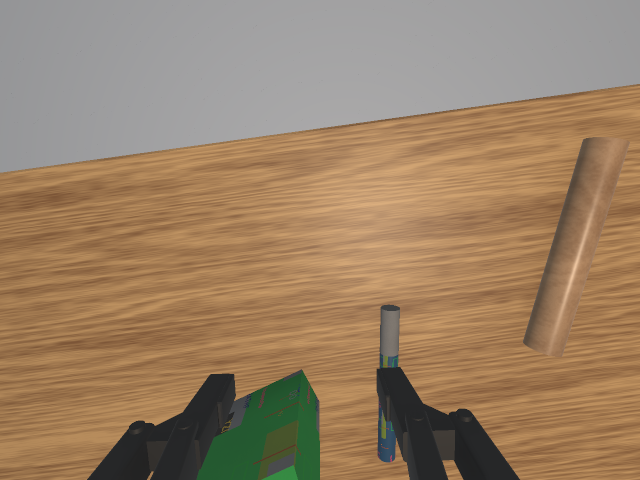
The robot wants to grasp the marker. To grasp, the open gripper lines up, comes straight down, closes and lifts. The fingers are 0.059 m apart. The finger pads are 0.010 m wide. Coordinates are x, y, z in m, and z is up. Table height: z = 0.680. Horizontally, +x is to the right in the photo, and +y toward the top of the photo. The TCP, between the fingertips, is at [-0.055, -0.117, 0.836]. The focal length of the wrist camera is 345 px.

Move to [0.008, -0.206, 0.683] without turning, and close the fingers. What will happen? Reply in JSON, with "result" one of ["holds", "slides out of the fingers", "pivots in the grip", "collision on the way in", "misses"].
{"result": "holds"}

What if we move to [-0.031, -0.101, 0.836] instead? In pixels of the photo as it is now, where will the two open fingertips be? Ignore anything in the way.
[292, 348] and [435, 342]

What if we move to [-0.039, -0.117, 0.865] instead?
[262, 433] and [438, 427]
